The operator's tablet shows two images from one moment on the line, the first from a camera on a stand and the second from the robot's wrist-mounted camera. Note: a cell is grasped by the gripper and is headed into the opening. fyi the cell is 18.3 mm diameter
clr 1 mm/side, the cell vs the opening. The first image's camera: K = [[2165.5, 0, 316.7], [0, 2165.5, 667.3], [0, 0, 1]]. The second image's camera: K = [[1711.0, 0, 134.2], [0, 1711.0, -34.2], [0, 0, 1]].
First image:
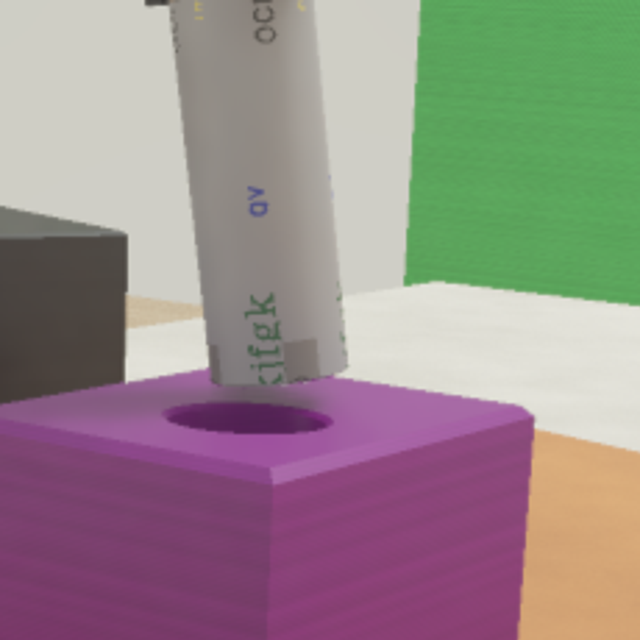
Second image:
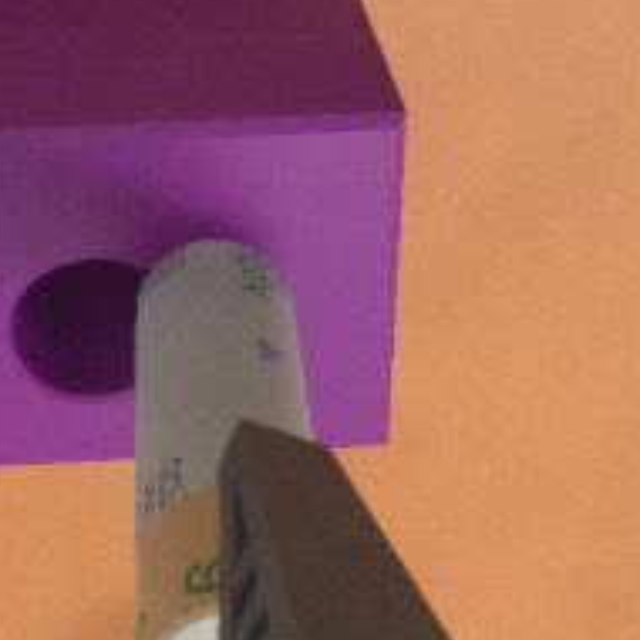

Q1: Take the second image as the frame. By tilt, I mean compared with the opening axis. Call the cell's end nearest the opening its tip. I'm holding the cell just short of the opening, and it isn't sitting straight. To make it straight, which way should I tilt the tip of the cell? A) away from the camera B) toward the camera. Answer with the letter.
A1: B

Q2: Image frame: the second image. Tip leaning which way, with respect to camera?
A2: Away from the camera.

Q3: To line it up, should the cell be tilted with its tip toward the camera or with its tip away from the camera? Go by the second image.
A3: Tilt it 8° with its tip toward the camera.

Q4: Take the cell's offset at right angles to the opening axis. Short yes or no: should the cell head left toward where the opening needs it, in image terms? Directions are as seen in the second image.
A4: Yes

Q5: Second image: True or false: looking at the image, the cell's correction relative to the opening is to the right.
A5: False

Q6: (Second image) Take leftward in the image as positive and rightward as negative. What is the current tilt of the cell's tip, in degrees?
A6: -3°

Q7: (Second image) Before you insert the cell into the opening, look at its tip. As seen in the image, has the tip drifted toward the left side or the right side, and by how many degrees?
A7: The right side, 3 degrees

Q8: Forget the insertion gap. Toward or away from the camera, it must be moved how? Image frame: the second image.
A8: Away from the camera
